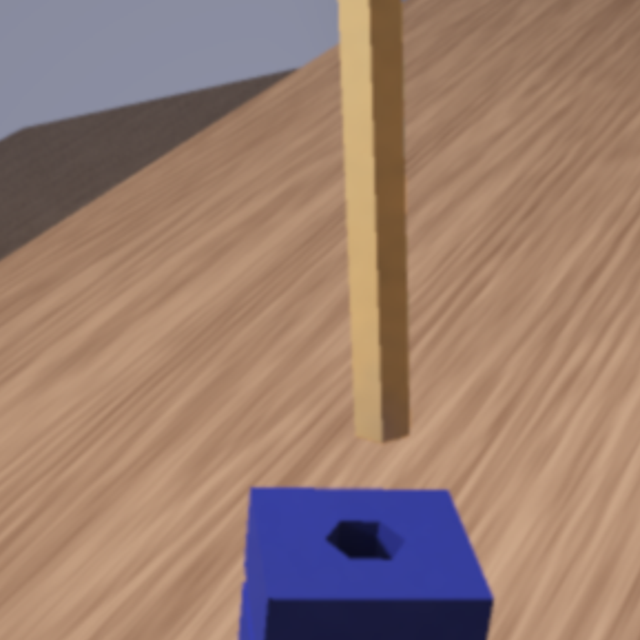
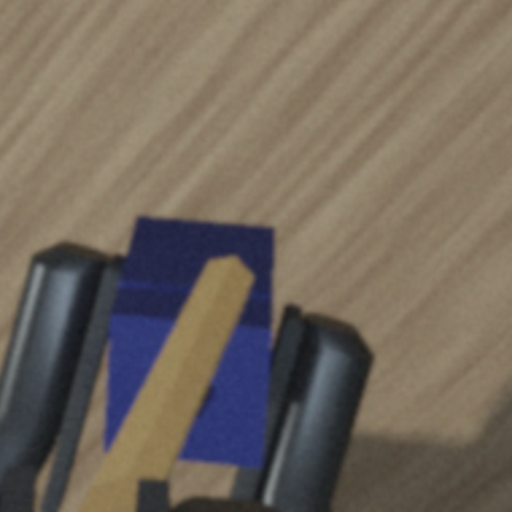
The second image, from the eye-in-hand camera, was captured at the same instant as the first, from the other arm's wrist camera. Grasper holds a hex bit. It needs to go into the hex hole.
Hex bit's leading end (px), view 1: [383, 431]
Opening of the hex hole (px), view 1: [365, 539]
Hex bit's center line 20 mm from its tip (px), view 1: [376, 183]
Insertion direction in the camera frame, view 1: [-0.09, 0.91, 0.40]
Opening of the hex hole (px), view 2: [186, 391]
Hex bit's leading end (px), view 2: [228, 279]
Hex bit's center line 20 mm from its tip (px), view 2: [183, 372]
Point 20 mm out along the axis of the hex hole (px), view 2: [171, 499]
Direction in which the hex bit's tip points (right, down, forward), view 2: [0.27, -0.25, 0.93]
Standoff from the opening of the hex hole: 0.21 cm
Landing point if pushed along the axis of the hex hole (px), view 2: [229, 270]
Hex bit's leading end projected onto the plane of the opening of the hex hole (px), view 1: [380, 454]
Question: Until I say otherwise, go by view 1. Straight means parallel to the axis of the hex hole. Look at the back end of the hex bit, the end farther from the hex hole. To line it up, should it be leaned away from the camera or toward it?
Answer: Away
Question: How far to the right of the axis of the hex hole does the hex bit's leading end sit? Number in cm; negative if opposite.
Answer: +0.03
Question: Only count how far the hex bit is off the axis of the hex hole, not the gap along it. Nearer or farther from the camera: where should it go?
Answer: nearer
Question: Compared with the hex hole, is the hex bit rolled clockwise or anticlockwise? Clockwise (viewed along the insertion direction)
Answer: Anticlockwise
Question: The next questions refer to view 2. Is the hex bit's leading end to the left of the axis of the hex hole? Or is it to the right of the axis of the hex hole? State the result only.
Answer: Right
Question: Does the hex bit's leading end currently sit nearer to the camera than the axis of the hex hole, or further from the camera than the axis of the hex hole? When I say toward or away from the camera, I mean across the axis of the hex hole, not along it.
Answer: Nearer
